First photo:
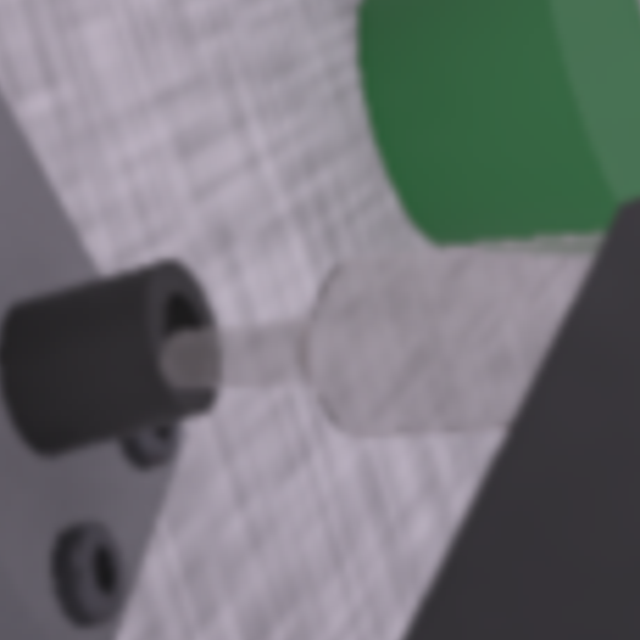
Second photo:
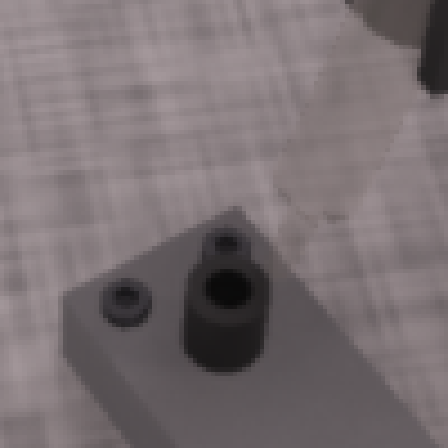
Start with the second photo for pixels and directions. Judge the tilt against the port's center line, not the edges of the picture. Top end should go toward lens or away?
toward
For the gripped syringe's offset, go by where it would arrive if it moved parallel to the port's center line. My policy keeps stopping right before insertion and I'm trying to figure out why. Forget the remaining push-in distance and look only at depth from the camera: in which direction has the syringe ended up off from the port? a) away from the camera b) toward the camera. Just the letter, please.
a
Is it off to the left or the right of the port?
right
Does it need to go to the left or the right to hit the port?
left
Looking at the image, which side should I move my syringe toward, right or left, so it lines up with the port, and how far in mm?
Left, 5 mm
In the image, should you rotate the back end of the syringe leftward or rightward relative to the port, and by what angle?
Leftward, 14°
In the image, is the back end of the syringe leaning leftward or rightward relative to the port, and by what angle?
Rightward, 14°
